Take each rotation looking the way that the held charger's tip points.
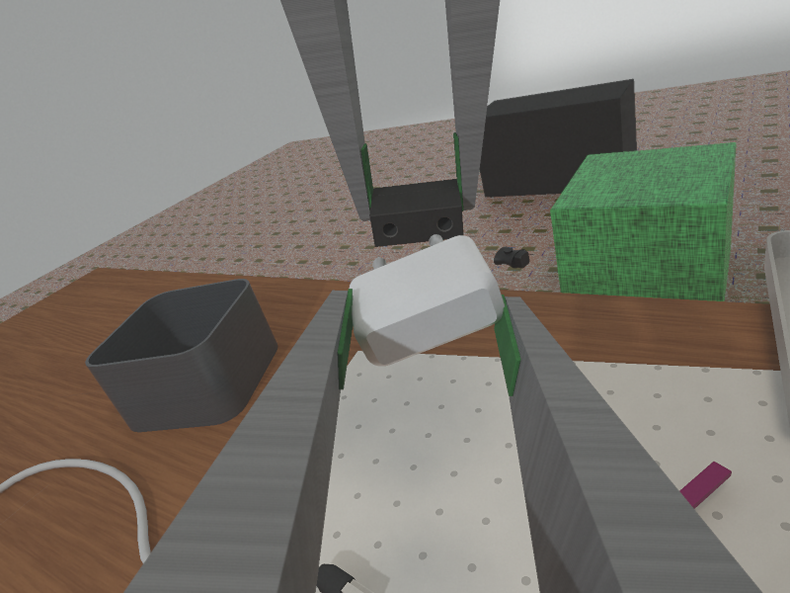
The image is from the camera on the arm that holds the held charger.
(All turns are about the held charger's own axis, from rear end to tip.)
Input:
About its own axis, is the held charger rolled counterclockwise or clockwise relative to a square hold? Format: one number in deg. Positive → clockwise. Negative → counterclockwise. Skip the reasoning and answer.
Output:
-23
